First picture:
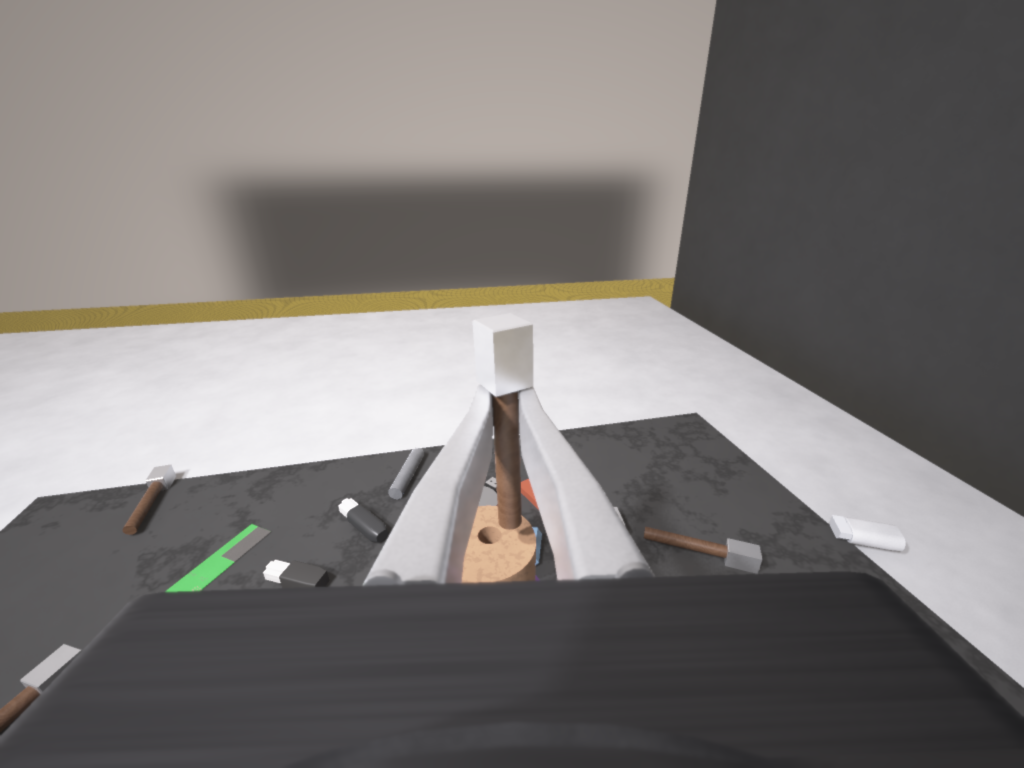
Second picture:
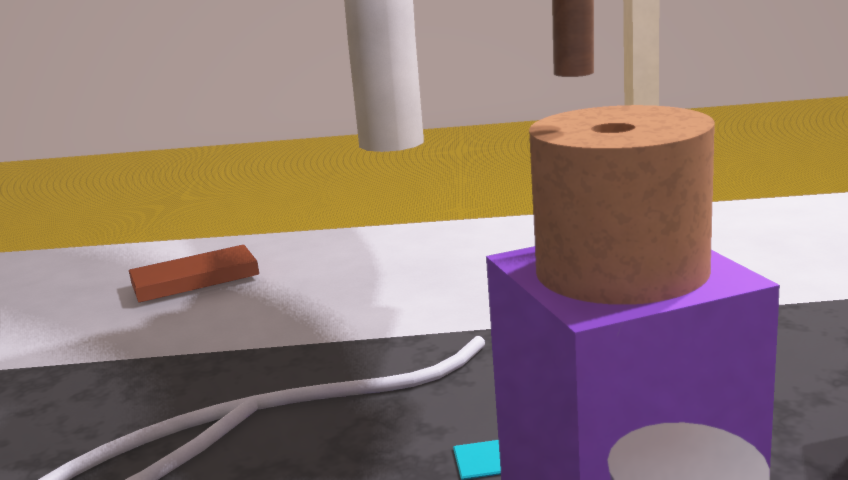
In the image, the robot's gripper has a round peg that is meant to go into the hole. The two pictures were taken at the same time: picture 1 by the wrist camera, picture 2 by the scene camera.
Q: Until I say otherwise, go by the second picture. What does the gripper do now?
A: Move the round peg 8 mm right and 5 mm towards the camera. Then guide it straight in.

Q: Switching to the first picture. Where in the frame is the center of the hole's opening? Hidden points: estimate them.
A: (489, 535)

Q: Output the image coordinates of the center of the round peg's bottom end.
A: (510, 521)

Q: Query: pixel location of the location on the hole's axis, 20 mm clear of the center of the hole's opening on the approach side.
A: (487, 496)

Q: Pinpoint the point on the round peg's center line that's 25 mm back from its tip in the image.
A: (507, 467)

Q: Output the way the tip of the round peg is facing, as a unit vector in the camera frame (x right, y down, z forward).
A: [0.03, 0.91, 0.42]

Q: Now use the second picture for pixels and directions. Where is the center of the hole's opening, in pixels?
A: (613, 127)

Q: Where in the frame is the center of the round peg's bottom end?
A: (573, 72)

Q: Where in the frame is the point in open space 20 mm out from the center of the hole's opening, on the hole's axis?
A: (611, 36)

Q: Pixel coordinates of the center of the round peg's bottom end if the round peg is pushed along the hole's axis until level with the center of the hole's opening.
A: (575, 124)

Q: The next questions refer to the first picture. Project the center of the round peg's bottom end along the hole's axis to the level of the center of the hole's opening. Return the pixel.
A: (510, 543)
